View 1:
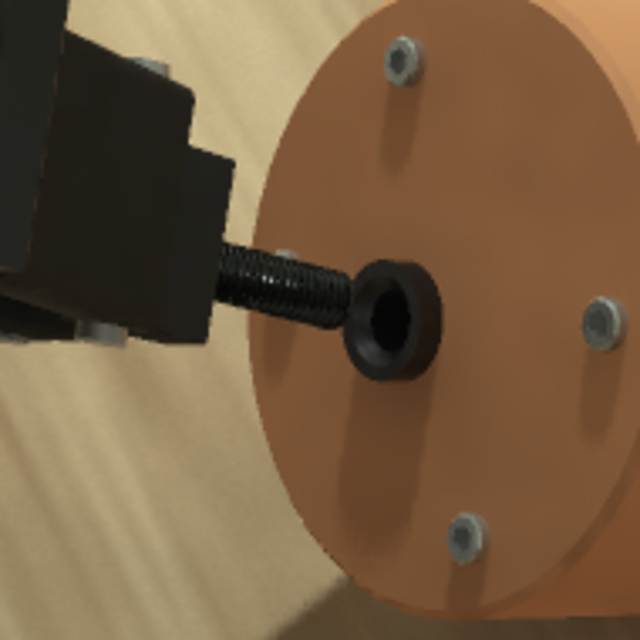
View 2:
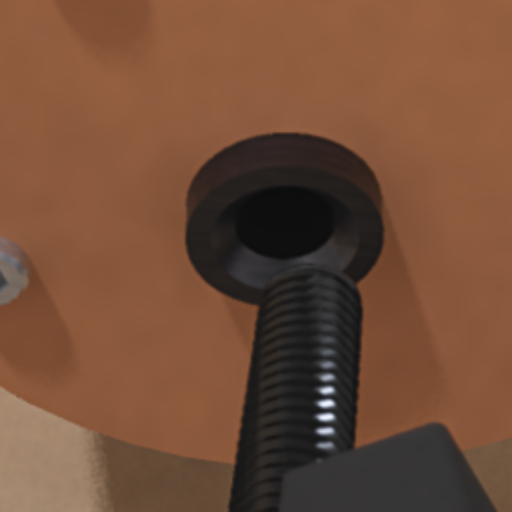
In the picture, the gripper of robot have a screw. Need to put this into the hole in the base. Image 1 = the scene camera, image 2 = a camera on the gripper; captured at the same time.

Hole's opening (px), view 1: (380, 320)
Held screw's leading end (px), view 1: (337, 301)
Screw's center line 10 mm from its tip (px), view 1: (257, 281)
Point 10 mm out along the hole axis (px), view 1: (303, 317)
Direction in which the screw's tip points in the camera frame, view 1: [0.76, 0.14, 0.64]
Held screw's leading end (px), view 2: (311, 301)
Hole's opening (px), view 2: (285, 239)
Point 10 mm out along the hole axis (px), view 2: (289, 364)
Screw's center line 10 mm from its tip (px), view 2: (298, 425)
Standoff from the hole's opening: 8 mm
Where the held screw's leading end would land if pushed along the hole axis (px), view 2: (307, 208)
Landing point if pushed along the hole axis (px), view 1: (396, 304)

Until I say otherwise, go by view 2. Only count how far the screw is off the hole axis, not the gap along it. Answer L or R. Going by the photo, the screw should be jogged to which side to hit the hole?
L

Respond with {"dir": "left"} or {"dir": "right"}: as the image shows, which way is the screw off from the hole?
{"dir": "right"}

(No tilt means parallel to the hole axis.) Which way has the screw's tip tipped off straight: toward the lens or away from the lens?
Away from the lens, by 8°.

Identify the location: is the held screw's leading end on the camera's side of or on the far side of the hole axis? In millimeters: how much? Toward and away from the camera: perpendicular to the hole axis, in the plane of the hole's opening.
Camera's side, 2 mm

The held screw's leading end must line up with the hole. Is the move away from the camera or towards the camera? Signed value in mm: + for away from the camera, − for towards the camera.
2

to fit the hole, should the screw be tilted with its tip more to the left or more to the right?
left

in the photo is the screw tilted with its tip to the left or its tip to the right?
right

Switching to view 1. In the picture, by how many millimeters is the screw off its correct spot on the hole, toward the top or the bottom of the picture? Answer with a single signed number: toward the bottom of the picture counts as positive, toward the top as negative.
-2 mm

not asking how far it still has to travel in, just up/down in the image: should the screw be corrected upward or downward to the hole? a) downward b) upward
a
